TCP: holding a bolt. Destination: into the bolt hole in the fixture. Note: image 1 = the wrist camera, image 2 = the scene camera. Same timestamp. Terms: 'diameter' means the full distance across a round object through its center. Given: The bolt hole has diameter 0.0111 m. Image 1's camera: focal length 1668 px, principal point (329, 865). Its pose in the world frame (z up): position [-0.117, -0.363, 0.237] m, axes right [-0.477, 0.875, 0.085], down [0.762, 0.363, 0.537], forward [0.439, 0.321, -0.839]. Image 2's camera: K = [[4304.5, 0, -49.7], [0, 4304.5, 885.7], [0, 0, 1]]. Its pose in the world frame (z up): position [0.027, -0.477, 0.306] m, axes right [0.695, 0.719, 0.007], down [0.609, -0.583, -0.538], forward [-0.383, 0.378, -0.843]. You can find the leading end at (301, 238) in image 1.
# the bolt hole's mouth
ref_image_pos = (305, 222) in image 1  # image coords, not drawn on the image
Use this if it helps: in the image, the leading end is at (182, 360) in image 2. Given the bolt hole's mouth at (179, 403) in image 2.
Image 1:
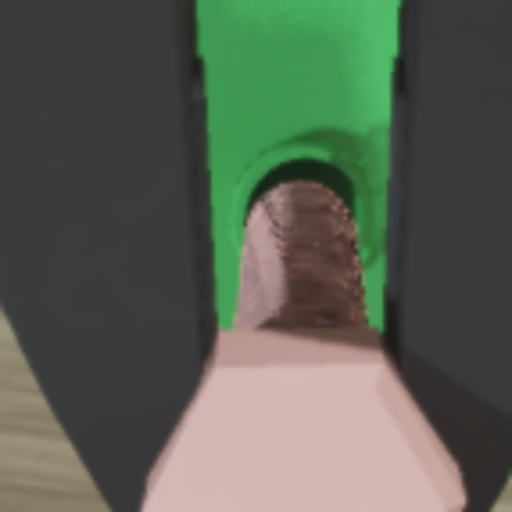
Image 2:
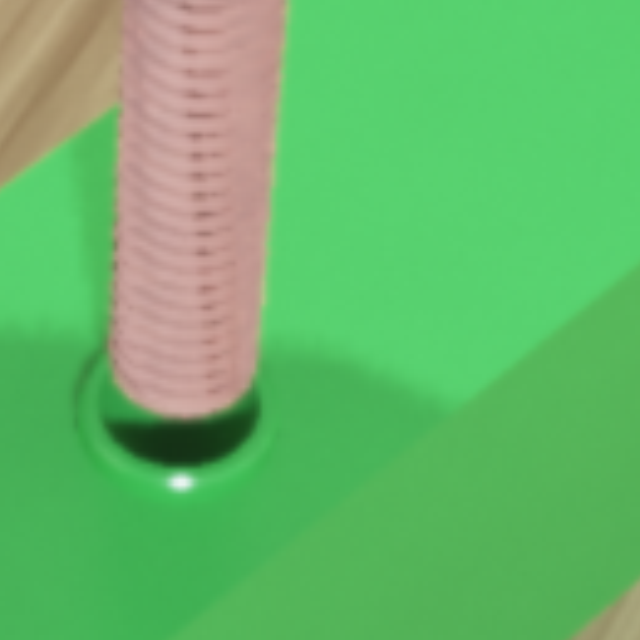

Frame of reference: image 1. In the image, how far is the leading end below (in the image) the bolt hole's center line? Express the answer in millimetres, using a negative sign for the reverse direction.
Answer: 0
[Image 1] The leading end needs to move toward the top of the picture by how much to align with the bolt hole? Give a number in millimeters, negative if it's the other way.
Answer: 0
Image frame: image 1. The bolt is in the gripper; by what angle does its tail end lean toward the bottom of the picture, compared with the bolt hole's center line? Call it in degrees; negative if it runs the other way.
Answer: 0
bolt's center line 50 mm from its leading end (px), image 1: (303, 422)
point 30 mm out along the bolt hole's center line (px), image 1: (334, 308)
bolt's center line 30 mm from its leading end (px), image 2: (201, 67)
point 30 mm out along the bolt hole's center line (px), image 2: (204, 95)
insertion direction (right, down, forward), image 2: [-0.01, 0.54, 0.84]
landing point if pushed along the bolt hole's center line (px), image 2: (178, 412)
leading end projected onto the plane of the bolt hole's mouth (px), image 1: (296, 224)
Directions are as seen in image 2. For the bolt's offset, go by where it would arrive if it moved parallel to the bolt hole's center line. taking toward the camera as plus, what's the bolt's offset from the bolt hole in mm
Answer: +1 mm
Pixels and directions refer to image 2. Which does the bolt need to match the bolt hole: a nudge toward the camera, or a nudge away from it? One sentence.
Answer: It needs a nudge away from the camera.
